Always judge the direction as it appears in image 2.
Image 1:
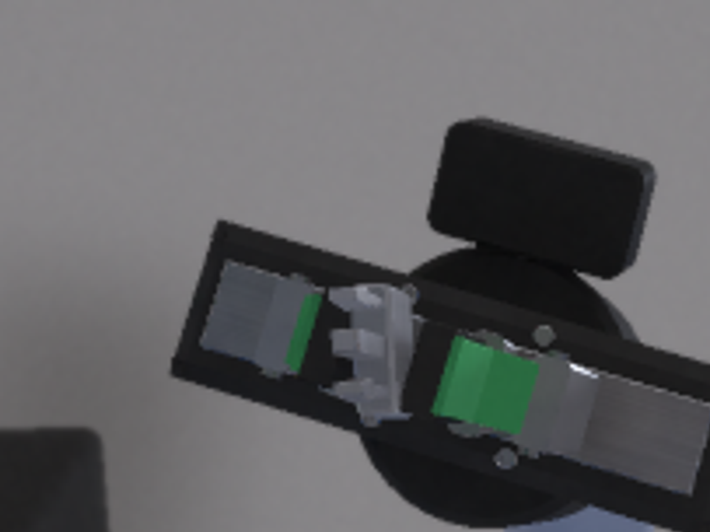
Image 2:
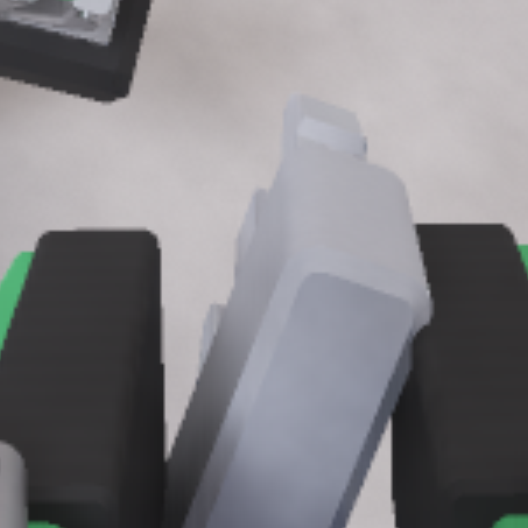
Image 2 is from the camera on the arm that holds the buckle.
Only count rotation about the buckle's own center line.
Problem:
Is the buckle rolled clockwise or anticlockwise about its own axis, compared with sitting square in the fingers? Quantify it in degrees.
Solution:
21° clockwise
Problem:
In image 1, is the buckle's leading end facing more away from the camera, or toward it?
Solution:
toward
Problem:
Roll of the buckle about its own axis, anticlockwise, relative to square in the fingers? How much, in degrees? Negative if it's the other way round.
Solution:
-21
